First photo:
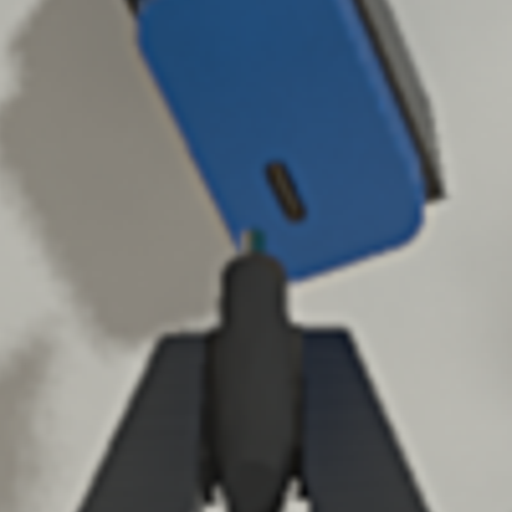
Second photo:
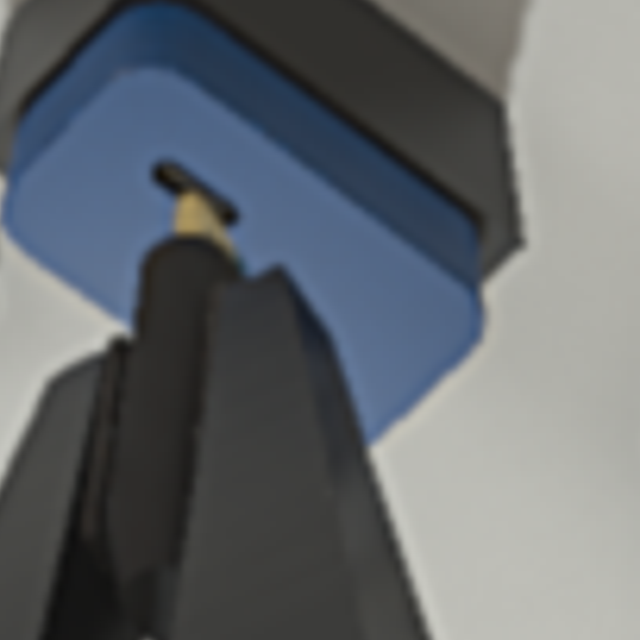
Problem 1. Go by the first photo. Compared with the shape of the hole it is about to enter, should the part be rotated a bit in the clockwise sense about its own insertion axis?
No

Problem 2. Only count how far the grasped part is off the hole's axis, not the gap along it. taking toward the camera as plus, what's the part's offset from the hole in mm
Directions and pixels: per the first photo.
-2.1 mm

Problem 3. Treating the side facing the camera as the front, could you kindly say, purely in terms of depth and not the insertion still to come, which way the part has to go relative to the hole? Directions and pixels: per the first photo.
Toward the front

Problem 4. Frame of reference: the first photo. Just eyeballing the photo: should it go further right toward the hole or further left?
It should go further right.
